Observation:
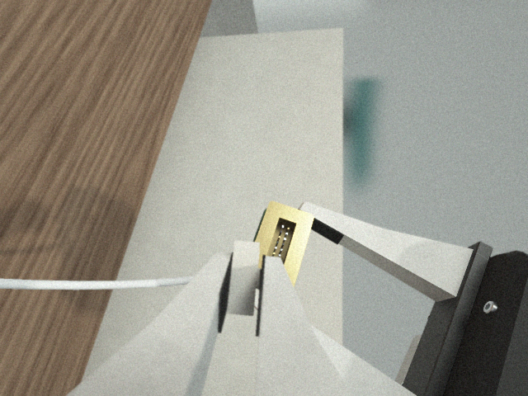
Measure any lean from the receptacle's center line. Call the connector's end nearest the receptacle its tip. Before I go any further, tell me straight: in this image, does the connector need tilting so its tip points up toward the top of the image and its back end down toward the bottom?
No

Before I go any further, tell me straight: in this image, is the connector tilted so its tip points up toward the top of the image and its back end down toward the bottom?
Yes

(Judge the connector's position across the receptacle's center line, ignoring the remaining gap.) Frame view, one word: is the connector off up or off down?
down

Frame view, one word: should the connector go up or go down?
up

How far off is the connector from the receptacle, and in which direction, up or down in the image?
15.3 mm down

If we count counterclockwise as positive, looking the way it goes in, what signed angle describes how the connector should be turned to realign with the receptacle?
-14°

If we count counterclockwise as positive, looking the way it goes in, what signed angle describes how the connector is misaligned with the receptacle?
14°

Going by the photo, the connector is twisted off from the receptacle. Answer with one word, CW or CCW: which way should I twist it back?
CW

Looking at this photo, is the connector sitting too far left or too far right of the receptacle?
It's sitting too far left.

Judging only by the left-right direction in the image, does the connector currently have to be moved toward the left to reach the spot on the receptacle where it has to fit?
No

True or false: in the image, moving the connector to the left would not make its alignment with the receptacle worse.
False

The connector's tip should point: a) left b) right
a

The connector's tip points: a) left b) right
b

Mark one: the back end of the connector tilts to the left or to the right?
left
